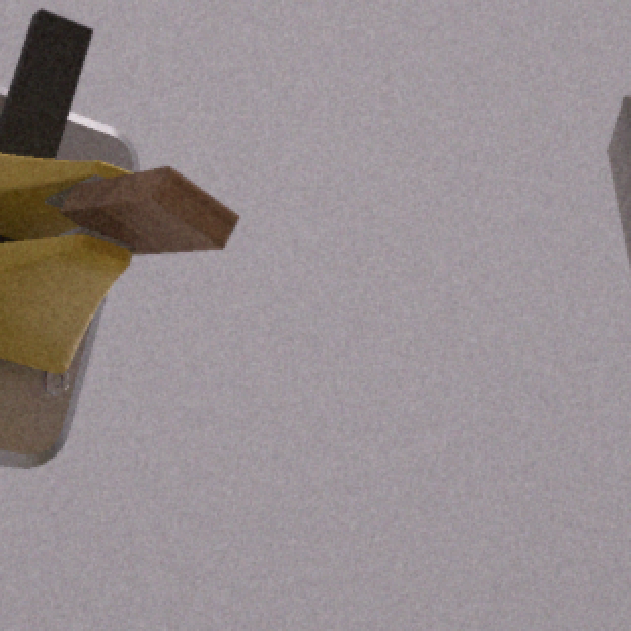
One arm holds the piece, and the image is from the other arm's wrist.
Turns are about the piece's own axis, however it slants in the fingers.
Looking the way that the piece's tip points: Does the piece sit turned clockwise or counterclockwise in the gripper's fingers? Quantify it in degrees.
Counterclockwise, 14 degrees

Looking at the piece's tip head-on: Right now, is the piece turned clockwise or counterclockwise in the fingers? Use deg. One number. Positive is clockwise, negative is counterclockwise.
14

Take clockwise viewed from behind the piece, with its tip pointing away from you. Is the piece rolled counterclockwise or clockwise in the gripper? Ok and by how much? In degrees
Counterclockwise, 14 degrees
